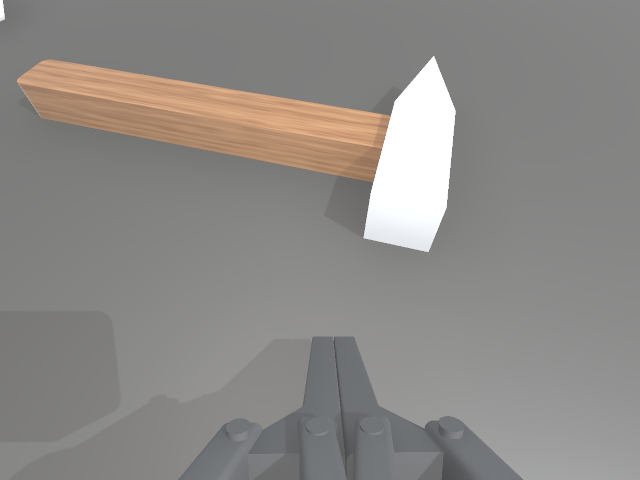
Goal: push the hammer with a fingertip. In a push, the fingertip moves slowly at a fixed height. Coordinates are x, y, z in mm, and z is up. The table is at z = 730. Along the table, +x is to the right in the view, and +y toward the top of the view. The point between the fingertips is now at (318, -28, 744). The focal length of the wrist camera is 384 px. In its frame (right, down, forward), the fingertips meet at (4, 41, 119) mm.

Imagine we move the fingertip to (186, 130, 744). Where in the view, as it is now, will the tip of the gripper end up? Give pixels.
(89, 84)

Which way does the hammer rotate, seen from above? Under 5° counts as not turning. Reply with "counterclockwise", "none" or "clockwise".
clockwise
